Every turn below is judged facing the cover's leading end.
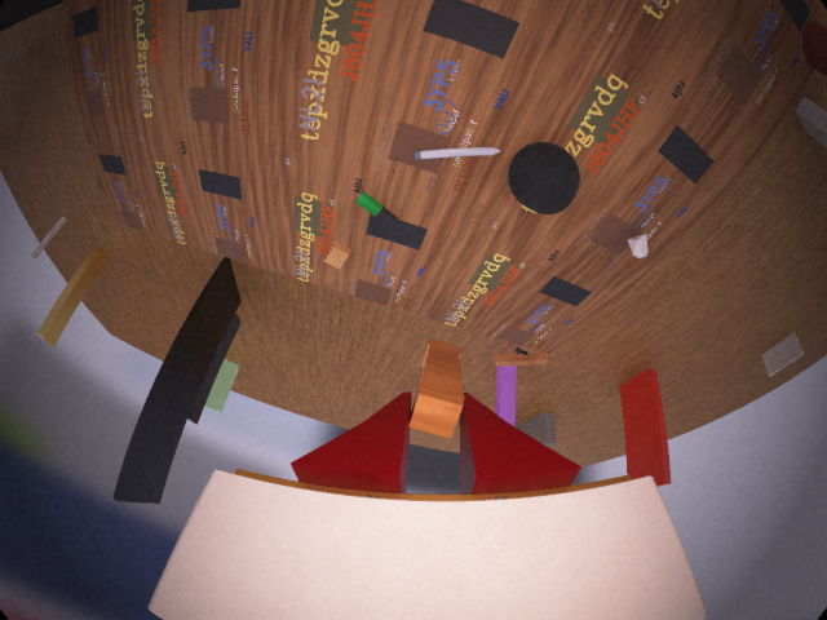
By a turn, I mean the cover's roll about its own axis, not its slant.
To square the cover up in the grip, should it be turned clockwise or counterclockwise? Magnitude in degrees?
15° clockwise
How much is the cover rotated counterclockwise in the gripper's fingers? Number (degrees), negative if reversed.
15
